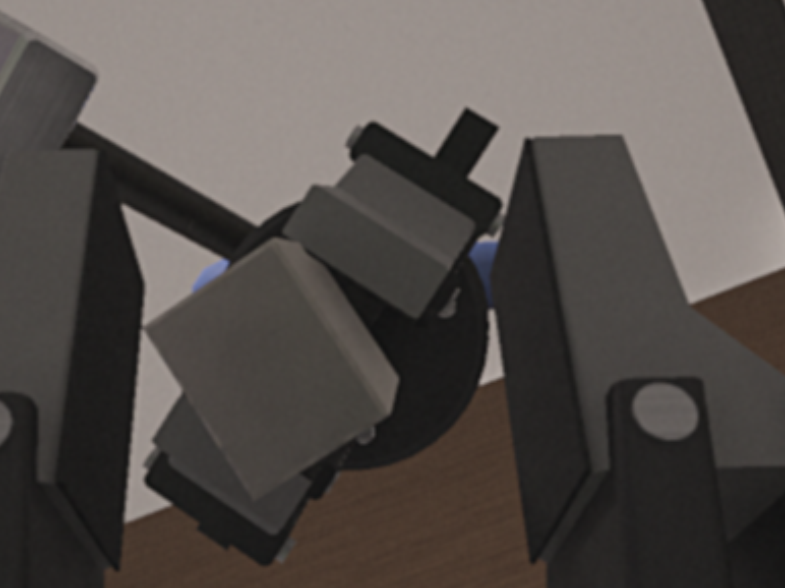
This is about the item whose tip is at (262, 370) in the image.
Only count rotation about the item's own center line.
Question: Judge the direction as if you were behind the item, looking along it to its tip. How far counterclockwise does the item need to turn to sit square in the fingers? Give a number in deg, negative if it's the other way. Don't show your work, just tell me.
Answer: -24
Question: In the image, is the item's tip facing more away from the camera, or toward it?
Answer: Toward
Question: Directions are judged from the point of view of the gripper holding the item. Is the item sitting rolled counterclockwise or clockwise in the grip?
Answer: Counterclockwise
